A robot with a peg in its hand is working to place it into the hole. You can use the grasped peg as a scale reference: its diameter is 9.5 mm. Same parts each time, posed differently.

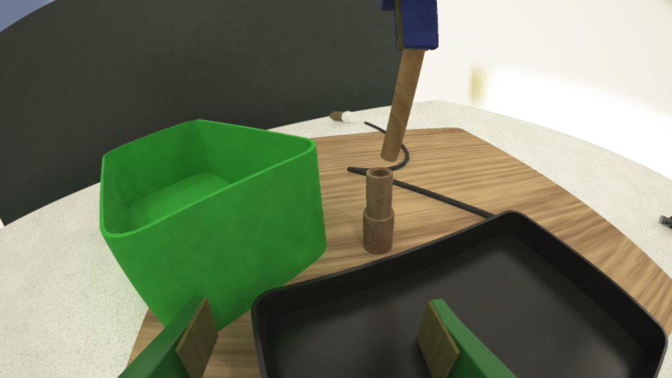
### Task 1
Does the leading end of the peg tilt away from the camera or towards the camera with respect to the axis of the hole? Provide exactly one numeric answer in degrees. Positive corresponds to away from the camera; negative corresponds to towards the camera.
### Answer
13
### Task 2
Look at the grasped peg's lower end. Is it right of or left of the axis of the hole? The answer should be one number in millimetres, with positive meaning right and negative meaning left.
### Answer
5.1
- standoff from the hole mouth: 9.1 mm

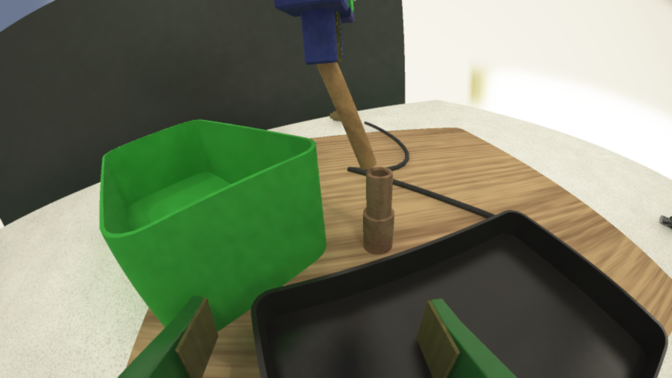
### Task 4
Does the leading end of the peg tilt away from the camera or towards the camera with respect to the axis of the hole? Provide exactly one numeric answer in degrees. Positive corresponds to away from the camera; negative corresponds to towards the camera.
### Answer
6
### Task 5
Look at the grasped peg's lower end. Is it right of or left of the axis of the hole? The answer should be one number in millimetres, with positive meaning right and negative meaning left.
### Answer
-6.0
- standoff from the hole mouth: 4.4 mm

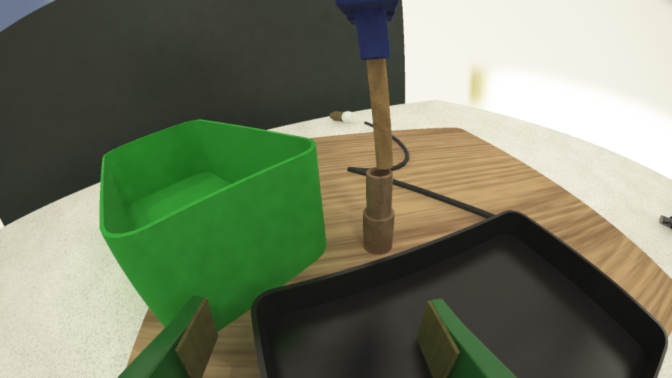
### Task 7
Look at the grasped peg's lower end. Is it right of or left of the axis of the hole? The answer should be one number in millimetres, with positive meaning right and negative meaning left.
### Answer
3.0
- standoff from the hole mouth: 2.2 mm
